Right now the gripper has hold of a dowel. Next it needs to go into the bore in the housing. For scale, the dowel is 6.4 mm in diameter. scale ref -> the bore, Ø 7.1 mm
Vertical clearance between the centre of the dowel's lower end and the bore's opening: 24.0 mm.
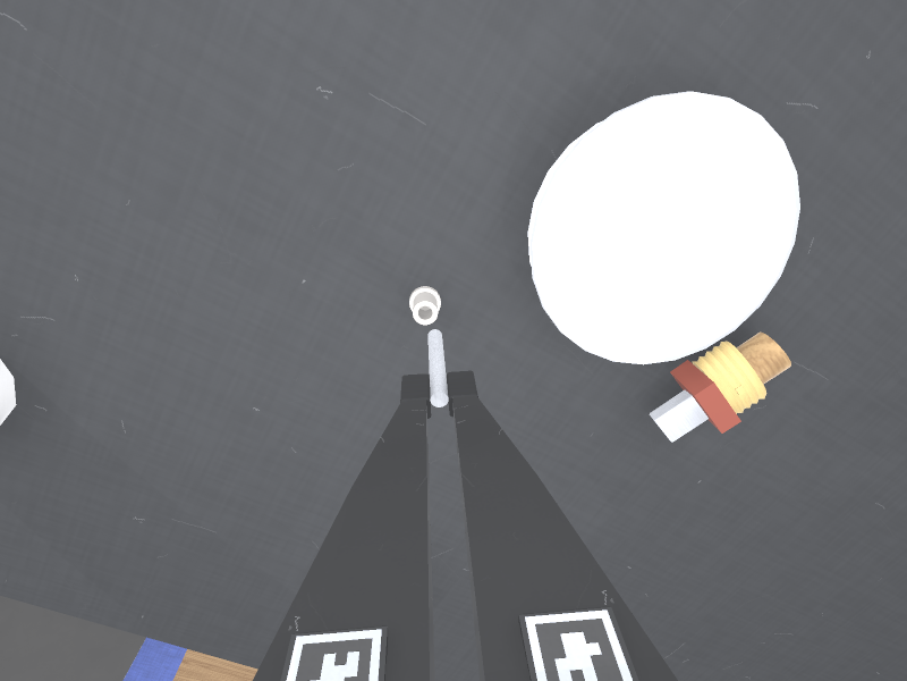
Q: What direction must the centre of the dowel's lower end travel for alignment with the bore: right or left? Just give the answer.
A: Left

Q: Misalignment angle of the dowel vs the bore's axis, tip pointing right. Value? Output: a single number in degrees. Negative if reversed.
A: -0.3

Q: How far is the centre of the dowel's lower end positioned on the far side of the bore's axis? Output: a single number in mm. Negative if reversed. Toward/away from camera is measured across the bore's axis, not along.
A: +2.0

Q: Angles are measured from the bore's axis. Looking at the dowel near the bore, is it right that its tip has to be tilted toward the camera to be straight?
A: No

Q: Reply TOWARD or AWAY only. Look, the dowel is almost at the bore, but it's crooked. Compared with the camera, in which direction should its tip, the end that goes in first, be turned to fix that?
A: AWAY
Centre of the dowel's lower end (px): [435, 335]
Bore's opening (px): [425, 313]
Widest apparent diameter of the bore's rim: 14 px
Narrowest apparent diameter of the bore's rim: 13 px
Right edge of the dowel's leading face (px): [442, 335]
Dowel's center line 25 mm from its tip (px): [436, 362]
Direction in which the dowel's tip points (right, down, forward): [-0.06, -0.44, 0.89]
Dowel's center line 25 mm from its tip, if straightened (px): [436, 359]
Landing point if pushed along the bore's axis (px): [433, 317]
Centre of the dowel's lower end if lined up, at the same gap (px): [425, 332]
